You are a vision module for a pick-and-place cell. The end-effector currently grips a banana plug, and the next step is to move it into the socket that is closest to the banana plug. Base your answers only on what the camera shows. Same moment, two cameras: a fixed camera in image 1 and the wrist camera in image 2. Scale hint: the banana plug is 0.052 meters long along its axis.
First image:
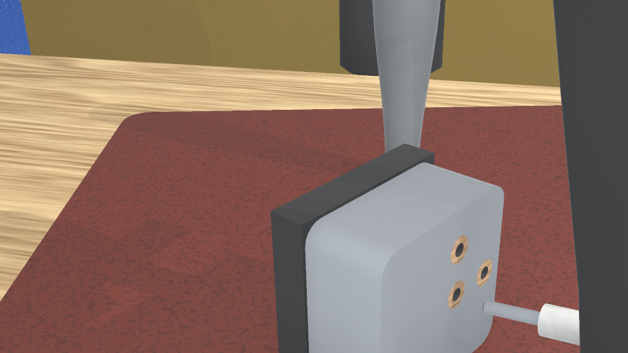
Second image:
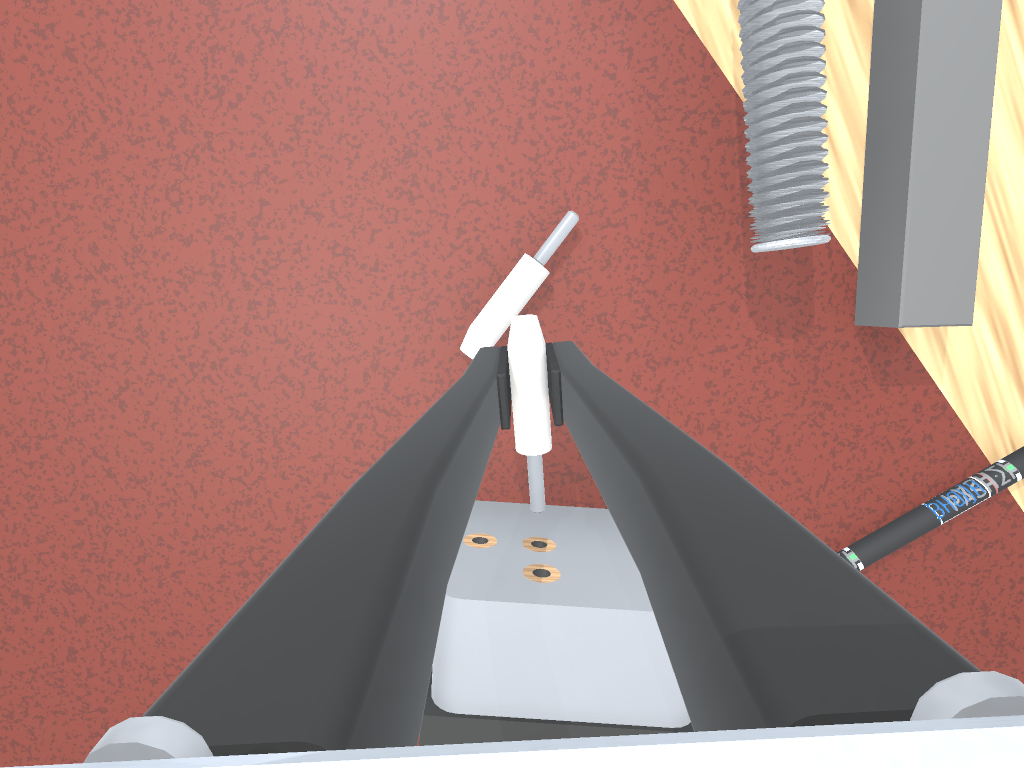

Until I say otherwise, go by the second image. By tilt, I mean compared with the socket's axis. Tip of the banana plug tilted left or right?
Right

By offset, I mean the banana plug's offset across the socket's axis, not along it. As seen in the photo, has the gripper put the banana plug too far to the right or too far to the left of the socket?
It has put it too far to the left.

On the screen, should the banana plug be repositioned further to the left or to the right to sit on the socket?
It should be repositioned further to the right.

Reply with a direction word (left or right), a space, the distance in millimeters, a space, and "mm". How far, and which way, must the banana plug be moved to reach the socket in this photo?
right 0.9 mm

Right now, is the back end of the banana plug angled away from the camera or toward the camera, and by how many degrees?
Toward the camera, 8 degrees
